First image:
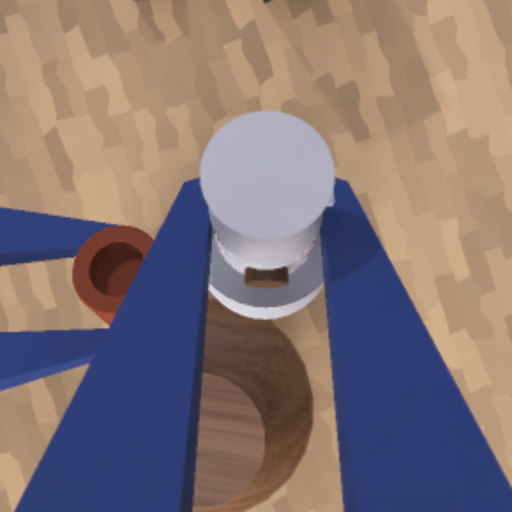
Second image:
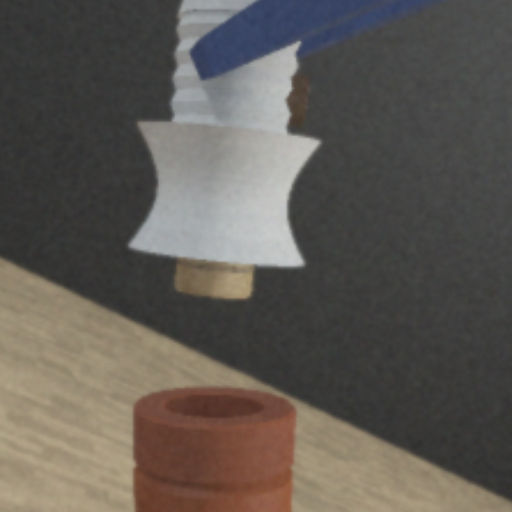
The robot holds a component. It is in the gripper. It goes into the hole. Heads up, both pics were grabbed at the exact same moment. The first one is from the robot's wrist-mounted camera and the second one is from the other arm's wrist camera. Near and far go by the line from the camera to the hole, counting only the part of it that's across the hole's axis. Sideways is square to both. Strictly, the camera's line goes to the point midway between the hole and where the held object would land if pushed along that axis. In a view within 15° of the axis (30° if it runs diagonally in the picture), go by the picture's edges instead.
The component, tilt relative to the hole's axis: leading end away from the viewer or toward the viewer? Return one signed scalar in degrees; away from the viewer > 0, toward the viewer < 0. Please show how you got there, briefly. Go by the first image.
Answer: If it were straight, the component would be seen about 16° from end-on
It's seen about 11° from end-on
Its back end leans 16 - 11 = 5° toward the viewer, so its leading end points away from the viewer
Answer: +5
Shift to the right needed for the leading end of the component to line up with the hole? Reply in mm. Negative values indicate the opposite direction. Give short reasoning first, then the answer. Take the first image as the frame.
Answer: Leading end at (264, 254), hole at (117, 268)
Gap along the axis ≈ 9.8 mm
Pushed straight in, it lands at (264, 267)
Its miss has a component of 138.0 px to the right
Scale that way ≈ 4.49 px/mm
Offset = 138.0 / 4.49 = 30.7 mm
Answer: -30.7
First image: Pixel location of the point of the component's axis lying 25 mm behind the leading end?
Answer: (265, 226)
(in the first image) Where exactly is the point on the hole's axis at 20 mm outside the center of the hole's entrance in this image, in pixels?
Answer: (97, 241)
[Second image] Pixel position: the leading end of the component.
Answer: (212, 292)
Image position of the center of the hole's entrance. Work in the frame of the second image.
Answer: (214, 404)
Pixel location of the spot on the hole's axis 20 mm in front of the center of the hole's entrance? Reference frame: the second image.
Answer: (218, 240)
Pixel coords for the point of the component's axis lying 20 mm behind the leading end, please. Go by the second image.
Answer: (226, 159)
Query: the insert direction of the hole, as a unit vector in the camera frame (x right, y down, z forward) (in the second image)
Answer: [-0.02, 0.95, 0.32]
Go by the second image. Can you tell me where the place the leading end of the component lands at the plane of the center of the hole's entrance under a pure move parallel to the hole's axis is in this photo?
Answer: (211, 353)
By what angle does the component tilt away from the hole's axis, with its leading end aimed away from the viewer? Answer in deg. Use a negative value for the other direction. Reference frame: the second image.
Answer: -1
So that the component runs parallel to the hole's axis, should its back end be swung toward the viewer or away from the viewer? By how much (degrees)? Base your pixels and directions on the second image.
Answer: 1° toward
